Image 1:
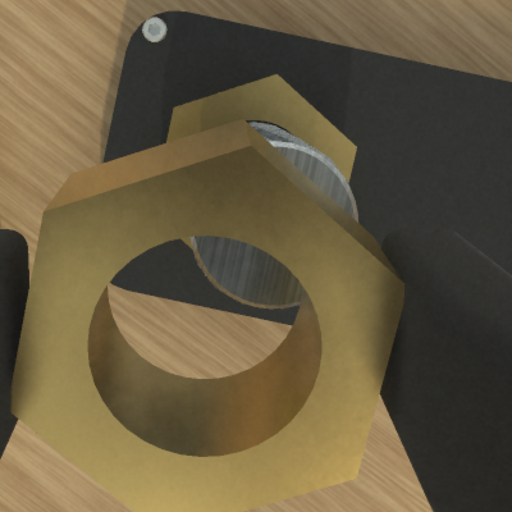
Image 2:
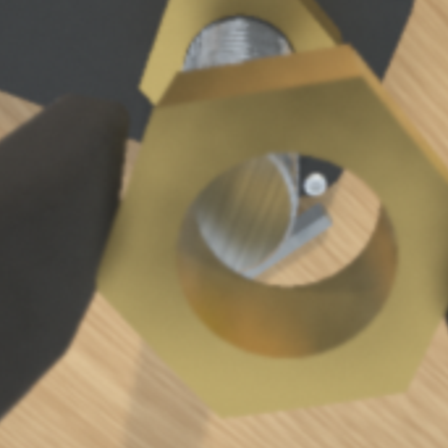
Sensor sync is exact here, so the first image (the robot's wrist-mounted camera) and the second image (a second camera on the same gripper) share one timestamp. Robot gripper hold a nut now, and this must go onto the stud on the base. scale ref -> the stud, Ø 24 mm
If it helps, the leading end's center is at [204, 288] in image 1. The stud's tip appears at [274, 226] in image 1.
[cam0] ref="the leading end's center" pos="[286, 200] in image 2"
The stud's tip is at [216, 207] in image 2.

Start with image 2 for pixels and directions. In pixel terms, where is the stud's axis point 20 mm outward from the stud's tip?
[203, 277]
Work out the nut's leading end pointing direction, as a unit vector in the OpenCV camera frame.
[0.00, -0.20, 0.98]
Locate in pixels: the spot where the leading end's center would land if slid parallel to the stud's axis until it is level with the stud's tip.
[287, 174]
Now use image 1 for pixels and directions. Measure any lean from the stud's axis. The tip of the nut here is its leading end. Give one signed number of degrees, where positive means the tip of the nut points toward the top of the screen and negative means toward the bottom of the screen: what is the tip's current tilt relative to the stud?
6.0
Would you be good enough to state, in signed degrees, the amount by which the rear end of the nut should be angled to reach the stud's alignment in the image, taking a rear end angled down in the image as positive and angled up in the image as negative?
-6.0°
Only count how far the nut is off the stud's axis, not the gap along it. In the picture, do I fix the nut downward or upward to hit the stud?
Fix it upward in the picture.
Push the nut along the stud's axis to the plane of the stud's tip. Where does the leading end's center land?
[205, 274]
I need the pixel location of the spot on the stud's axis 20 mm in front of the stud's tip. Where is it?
[285, 252]
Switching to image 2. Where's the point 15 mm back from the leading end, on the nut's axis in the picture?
[286, 242]
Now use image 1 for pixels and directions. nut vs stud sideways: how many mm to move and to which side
9 mm, right
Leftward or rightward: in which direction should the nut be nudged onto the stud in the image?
Rightward
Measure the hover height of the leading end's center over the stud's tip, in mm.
8 mm
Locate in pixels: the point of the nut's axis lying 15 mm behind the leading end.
[204, 330]
